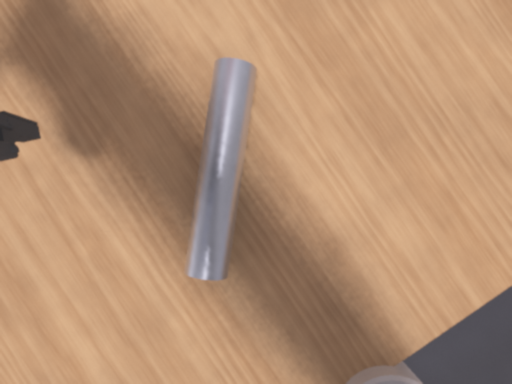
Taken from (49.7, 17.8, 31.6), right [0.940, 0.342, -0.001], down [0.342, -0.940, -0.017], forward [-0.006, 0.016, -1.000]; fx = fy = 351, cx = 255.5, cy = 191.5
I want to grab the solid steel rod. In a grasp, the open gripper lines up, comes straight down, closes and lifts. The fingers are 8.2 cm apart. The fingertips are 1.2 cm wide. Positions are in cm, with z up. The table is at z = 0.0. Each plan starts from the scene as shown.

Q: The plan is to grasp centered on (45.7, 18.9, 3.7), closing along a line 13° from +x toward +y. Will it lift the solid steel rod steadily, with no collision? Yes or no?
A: No

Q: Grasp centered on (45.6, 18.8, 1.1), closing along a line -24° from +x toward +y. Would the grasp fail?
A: Yes
